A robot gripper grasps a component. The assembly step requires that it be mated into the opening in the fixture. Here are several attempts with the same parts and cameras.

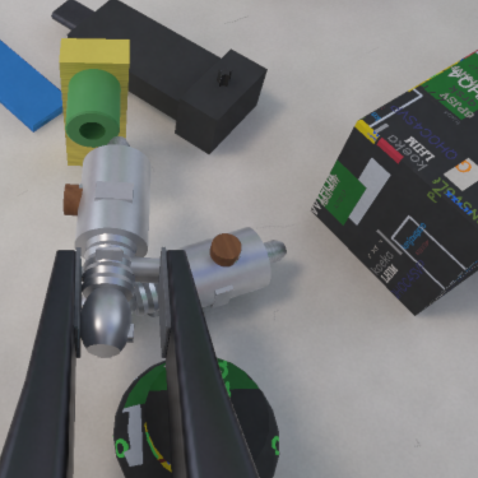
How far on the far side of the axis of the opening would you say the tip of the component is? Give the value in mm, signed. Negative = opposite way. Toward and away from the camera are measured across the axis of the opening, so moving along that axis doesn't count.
0
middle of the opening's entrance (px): (92, 131)
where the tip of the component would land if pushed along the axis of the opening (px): (119, 132)

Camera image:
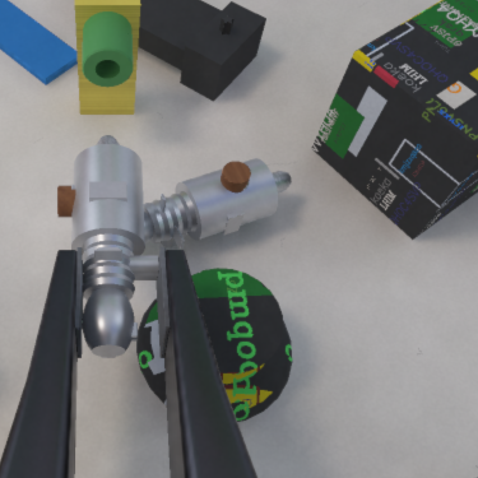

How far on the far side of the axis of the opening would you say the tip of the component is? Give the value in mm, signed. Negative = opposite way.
0
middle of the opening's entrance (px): (107, 69)
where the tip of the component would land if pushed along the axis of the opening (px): (107, 69)

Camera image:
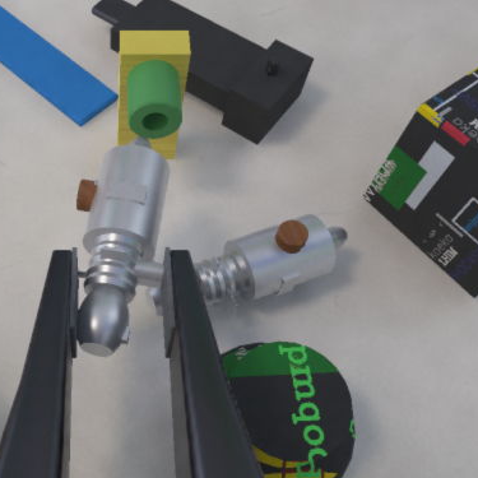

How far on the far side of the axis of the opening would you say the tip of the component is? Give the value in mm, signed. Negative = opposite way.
0
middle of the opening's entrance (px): (155, 121)
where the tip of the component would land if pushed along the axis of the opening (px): (140, 123)

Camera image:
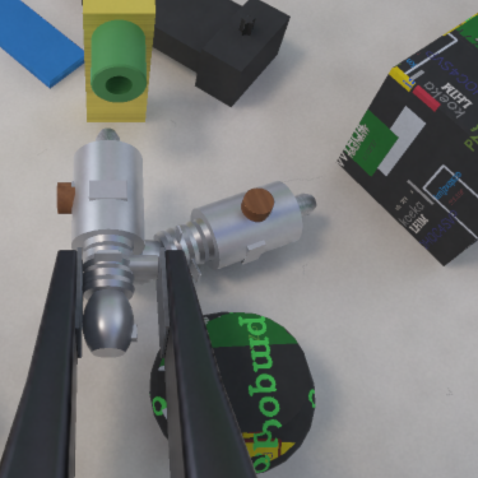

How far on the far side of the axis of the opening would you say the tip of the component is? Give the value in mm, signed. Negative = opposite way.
5
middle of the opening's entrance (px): (118, 85)
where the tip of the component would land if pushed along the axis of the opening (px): (107, 100)

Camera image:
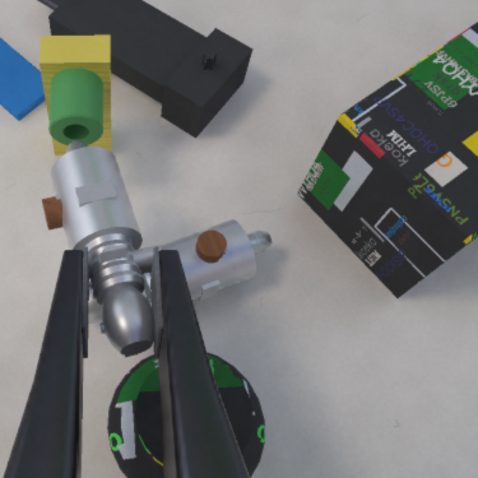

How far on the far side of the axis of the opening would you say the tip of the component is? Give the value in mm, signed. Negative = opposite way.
0
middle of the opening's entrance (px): (76, 132)
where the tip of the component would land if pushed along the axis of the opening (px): (76, 131)

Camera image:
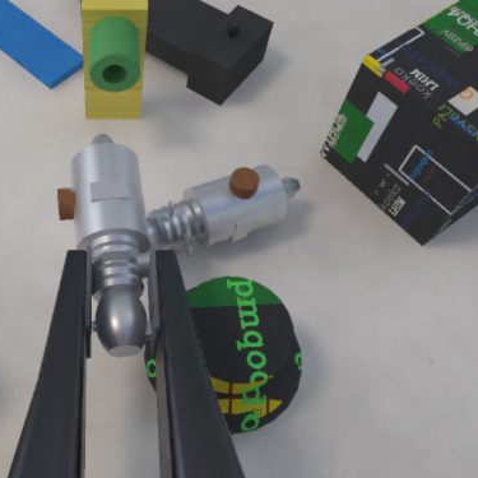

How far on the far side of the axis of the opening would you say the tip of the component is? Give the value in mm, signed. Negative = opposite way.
0
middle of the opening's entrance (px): (114, 74)
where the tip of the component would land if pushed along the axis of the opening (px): (101, 74)
